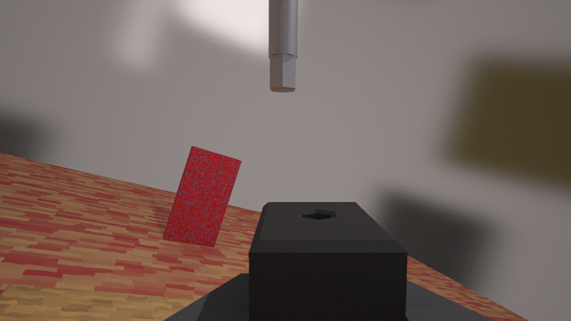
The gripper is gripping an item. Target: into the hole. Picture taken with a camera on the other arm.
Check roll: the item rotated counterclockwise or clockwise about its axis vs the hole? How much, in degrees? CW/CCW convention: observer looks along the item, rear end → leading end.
0 deg

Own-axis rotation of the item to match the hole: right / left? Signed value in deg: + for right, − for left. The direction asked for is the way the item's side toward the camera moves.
0

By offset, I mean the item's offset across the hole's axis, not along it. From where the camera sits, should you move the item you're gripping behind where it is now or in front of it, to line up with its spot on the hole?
In front

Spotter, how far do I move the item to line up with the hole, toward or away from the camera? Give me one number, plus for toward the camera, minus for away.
+10.0 mm
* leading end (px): [282, 90]
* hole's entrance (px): [317, 214]
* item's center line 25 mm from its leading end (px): [283, 6]
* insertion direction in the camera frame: [0.00, 1.00, 0.08]
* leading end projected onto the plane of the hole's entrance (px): [282, 205]
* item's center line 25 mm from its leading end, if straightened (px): [282, 6]
